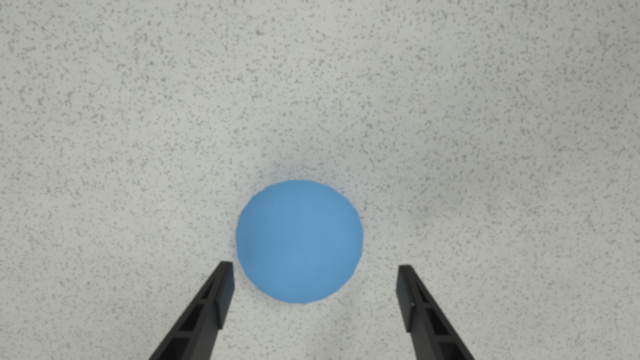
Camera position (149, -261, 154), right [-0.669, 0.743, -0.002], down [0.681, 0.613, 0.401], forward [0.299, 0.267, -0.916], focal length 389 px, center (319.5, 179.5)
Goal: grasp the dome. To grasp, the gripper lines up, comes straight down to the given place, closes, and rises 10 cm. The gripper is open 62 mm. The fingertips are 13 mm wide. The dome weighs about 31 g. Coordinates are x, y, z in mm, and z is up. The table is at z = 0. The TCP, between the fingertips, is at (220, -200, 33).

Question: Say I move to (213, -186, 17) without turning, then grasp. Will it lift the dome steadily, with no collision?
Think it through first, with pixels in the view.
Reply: Open fingertips: (279, 259) and (424, 262)
Their height above the table: 17 mm
Way in: a finger hits the dome at (275, 271).
Answer: No
